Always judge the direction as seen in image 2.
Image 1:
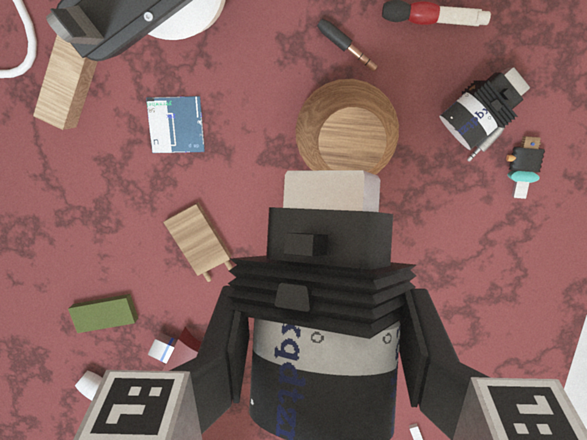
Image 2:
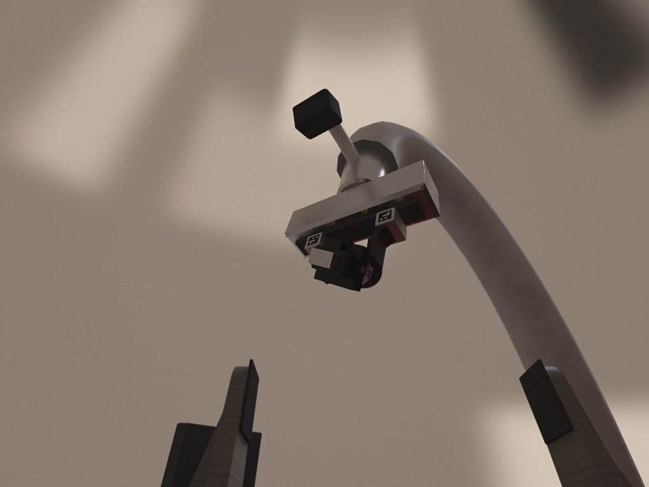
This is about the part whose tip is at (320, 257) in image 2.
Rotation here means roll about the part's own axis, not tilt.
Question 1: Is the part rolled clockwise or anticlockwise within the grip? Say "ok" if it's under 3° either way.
clockwise
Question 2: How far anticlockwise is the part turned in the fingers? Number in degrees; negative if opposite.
-26
